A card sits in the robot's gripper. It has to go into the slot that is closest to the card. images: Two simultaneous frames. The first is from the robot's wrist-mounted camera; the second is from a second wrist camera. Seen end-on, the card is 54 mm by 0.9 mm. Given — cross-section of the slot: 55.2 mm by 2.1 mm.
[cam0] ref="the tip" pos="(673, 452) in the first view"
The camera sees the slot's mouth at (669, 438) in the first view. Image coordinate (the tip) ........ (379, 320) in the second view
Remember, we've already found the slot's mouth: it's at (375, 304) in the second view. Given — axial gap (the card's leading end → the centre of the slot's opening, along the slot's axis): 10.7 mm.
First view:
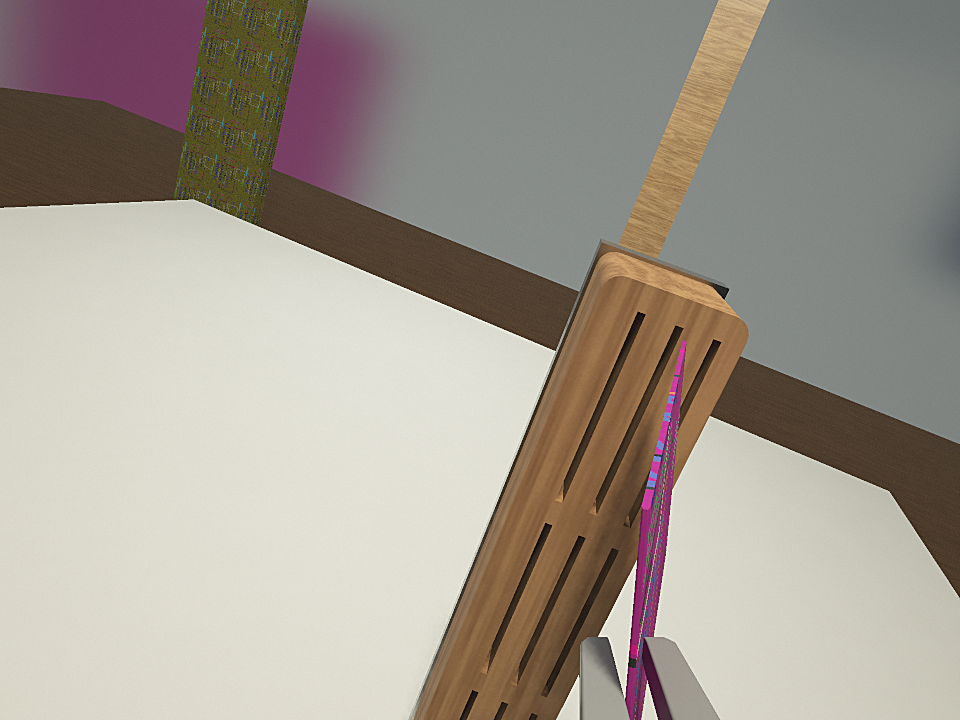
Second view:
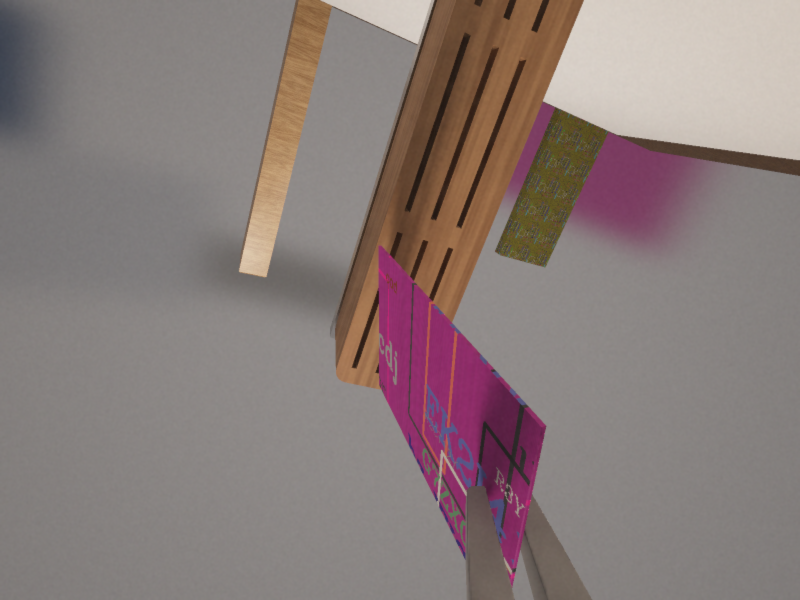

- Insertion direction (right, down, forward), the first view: [0.14, -0.30, 0.94]
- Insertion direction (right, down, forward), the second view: [-0.14, -0.39, 0.91]
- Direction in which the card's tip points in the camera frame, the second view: [-0.33, -0.42, 0.84]
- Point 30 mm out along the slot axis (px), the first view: (687, 499)
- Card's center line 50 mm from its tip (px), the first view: (654, 560)
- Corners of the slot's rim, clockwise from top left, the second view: (396, 232), (402, 234), (356, 368), (351, 367)
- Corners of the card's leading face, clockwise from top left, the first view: (682, 346), (686, 346), (666, 549), (662, 549)
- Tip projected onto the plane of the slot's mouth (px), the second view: (377, 307)

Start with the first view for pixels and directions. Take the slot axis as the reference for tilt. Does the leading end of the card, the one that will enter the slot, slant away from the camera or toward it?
away
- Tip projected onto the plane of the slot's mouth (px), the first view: (668, 433)

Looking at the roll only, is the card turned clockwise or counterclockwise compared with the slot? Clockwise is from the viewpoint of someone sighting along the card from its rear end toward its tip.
Counterclockwise

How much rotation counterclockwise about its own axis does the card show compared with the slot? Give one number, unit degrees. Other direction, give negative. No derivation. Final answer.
19
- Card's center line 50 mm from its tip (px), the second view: (438, 414)
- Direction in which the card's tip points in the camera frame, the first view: [0.33, -0.23, 0.92]

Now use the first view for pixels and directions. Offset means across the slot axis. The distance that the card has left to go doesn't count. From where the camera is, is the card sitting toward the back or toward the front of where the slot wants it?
front
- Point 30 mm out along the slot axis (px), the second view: (384, 343)

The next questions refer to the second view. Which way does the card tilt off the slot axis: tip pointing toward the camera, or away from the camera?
Toward

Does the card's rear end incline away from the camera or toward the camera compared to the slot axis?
Away

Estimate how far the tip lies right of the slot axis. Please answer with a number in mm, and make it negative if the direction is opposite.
0

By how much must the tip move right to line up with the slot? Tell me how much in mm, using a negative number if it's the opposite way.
0
